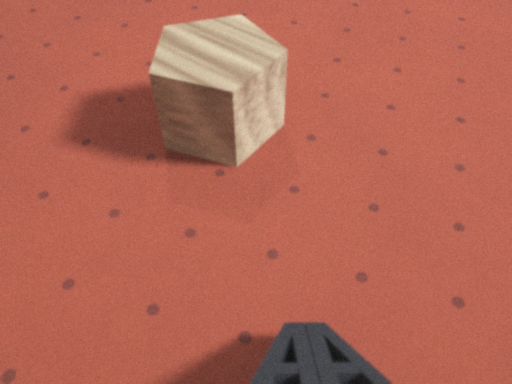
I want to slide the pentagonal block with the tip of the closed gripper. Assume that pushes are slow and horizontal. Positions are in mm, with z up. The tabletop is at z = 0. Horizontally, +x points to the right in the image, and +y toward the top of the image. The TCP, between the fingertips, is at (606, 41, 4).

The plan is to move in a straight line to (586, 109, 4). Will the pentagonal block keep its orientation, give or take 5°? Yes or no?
Yes

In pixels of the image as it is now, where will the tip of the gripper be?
(226, 129)

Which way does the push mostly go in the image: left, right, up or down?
up

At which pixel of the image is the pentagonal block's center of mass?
(218, 89)
